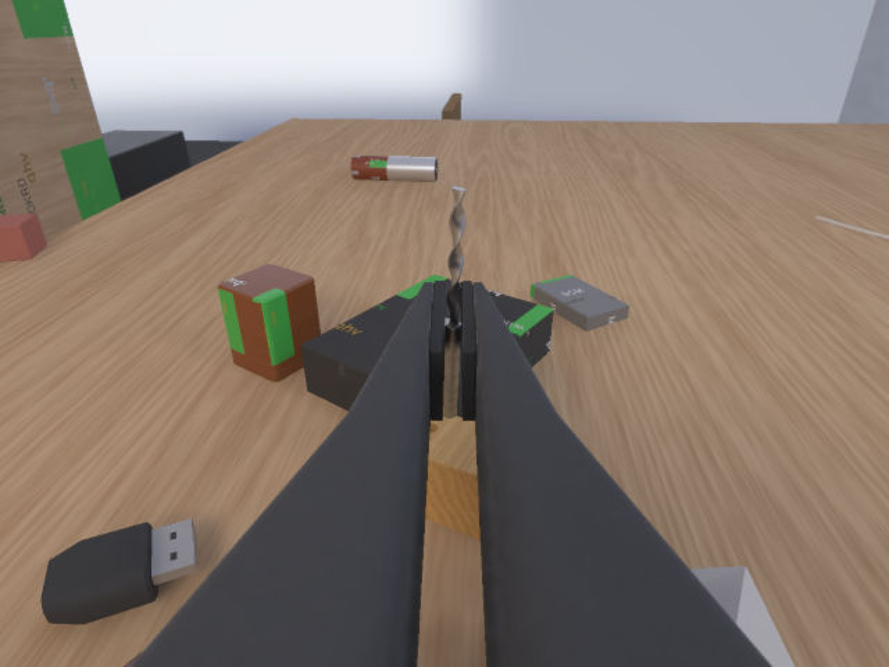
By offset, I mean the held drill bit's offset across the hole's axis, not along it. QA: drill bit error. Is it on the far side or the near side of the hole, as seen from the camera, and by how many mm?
Near side, 2.7 mm
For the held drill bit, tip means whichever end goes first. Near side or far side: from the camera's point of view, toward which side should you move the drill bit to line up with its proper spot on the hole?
Far side
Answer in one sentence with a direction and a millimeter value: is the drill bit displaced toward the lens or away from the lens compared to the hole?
It is displaced 2.7 mm toward the lens.
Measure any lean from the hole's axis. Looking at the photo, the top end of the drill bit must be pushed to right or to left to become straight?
left
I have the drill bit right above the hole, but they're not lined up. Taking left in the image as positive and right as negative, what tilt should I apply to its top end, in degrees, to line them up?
2°
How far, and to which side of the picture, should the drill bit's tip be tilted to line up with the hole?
2° to the right
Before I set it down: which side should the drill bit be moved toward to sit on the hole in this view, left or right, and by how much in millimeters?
Left, 5.0 millimeters
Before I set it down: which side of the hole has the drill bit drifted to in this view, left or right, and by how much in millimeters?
Right, 5.0 millimeters
